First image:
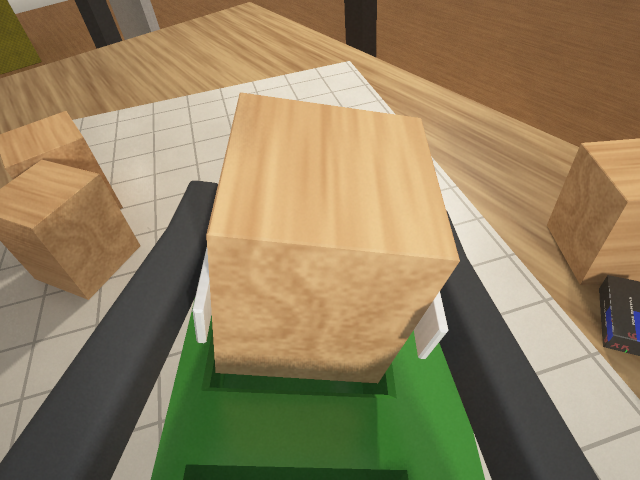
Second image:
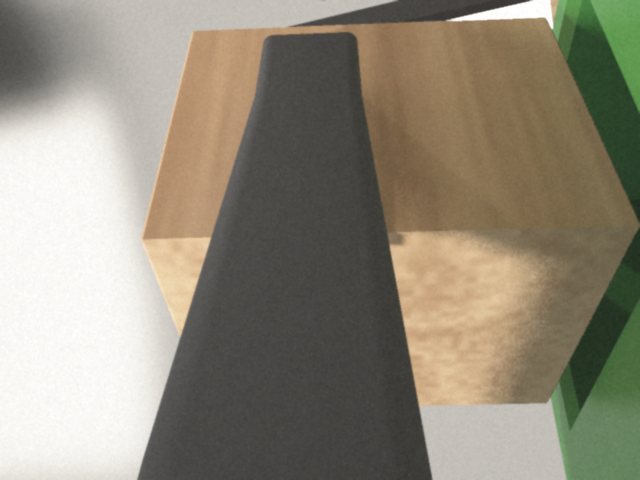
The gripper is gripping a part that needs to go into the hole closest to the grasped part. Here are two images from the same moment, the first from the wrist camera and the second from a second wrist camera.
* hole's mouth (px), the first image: (302, 312)
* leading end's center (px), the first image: (300, 308)
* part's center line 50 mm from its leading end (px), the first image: (325, 205)
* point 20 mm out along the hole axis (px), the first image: (308, 276)
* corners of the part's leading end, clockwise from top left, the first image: (237, 245), (366, 258), (377, 383), (215, 373)
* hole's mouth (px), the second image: (572, 205)
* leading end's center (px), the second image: (548, 214)
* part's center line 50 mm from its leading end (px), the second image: (272, 222)
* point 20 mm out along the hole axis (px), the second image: (459, 207)
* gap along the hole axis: 4 mm
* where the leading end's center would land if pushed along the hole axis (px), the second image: (572, 214)
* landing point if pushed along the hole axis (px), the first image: (299, 315)
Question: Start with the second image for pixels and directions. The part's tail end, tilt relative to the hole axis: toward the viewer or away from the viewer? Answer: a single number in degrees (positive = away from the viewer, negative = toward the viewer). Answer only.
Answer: -4.2
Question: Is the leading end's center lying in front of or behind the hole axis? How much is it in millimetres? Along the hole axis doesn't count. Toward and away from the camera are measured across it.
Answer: 0 mm
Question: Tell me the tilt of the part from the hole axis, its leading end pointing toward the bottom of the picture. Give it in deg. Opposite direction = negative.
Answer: -0.8
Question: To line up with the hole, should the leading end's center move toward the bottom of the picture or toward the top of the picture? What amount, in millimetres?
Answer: up, 2 mm
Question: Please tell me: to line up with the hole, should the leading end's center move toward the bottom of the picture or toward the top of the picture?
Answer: up
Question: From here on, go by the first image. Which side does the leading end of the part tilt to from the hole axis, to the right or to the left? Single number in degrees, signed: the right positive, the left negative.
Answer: -2.9
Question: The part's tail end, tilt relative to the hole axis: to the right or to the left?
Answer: right
